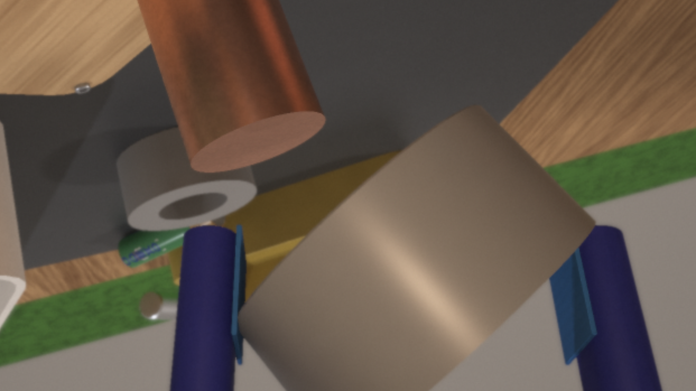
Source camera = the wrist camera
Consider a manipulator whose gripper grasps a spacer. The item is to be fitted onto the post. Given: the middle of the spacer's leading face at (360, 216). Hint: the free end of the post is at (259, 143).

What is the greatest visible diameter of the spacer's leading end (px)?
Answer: 329
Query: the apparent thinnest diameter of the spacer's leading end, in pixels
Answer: 40
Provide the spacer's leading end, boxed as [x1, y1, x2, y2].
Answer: [233, 104, 479, 326]
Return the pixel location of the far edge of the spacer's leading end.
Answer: (361, 237)
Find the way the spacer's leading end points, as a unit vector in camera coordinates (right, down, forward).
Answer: [-0.65, -0.71, 0.28]
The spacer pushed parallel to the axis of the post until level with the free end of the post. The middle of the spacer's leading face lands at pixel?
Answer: (317, 106)
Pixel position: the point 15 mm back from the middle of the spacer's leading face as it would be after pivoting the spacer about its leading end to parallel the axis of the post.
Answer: (400, 320)
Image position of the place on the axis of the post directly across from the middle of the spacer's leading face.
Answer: (297, 249)
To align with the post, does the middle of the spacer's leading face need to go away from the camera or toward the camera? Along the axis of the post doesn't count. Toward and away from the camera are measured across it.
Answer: Away
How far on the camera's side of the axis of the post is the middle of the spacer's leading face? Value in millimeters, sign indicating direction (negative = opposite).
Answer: 8
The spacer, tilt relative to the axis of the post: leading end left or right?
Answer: Left
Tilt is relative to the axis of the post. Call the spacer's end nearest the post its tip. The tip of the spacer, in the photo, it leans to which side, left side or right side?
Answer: left
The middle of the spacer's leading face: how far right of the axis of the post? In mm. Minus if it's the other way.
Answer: 10
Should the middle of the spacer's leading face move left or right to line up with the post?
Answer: Left
